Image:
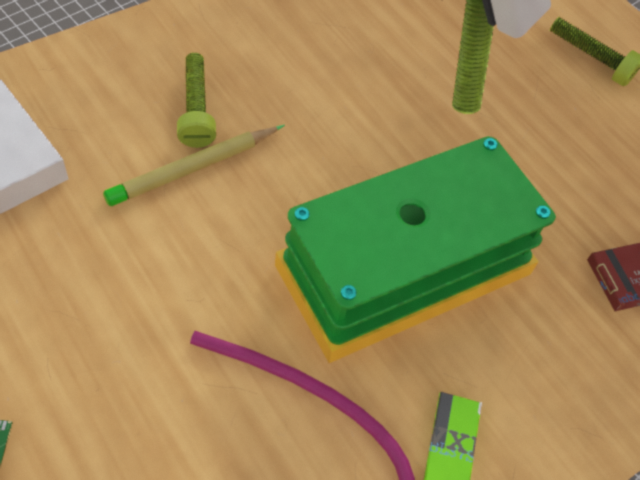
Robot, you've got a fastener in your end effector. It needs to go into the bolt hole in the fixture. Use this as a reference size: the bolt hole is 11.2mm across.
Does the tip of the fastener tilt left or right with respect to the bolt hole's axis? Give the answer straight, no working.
right
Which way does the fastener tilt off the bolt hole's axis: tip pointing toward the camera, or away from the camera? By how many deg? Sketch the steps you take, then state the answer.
If it were straight, the fastener would be seen about 45° from end-on
It's seen about 57° from end-on
Its rear end leans 57 - 45 = 12° away from the camera, so its tip points toward the camera
Final answer: toward, 12°
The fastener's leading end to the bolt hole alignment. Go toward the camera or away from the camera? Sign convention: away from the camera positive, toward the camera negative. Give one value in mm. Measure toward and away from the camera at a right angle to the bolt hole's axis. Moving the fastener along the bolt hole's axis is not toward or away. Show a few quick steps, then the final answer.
Tip at (466, 106), bolt hole at (413, 212)
Gap along the axis ≈ 70.7 mm
Pushed straight in, it lands at (423, 223)
Its miss has a component of 6.6 px toward the camera
Scale that way ≈ 1.94 px/mm
Offset = 6.6 / 1.94 = 3.4 mm
Final answer: 3.4
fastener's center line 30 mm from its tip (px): (478, 25)
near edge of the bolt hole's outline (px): (409, 222)
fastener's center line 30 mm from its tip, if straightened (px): (490, 39)
